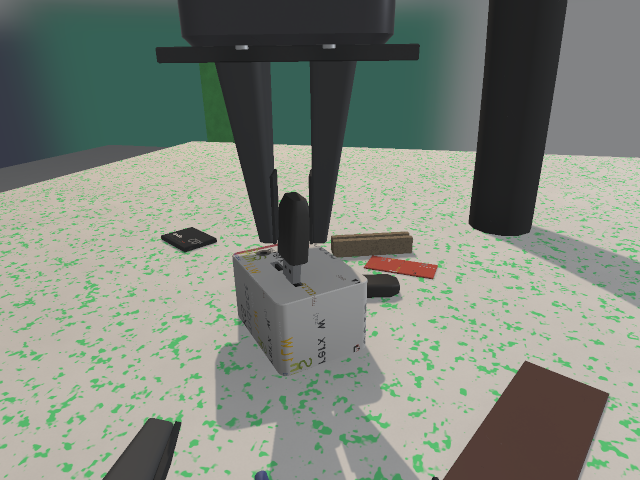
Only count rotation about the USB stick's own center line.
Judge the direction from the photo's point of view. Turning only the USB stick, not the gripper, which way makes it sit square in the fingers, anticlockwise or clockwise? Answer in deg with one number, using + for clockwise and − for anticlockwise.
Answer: +31
